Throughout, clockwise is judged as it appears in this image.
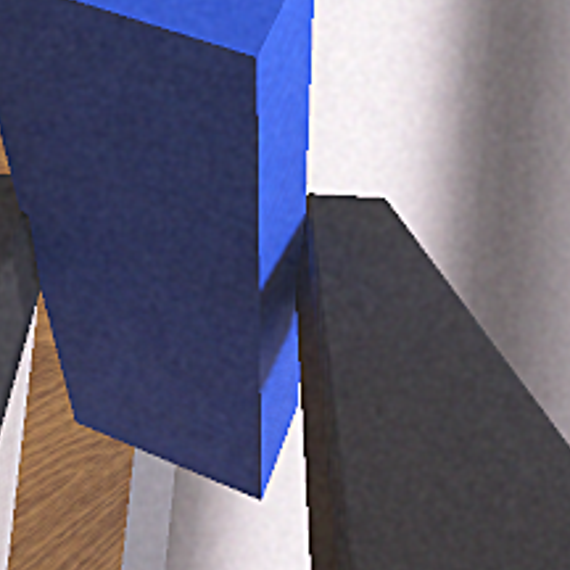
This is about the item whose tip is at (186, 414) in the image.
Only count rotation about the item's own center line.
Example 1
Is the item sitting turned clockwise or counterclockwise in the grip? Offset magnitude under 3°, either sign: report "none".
Clockwise
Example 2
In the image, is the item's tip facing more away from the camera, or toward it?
Away
